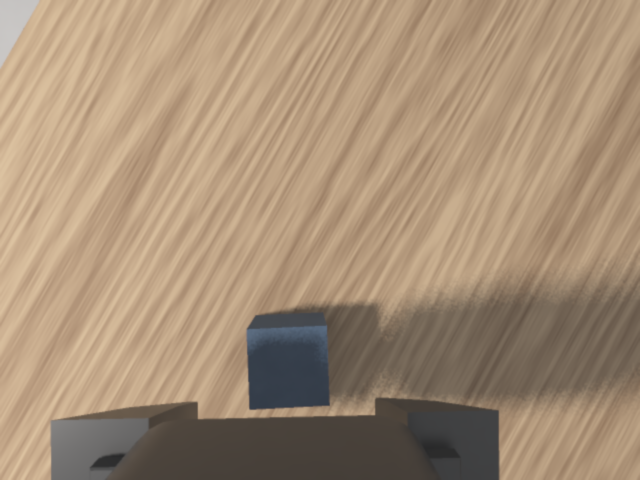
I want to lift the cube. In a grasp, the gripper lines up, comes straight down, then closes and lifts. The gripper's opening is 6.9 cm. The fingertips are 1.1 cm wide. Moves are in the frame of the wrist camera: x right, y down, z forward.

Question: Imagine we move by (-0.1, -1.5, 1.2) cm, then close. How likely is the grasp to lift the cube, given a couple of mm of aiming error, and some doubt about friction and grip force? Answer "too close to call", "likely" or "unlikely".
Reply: likely

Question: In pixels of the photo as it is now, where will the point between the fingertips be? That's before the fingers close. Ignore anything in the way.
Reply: (286, 367)

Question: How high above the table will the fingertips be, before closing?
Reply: 2.9 cm

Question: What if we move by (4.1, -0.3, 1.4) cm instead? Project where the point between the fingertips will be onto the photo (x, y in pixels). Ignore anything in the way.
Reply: (386, 393)

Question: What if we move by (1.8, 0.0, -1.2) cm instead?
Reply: (335, 427)

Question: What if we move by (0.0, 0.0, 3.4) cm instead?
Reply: (292, 383)
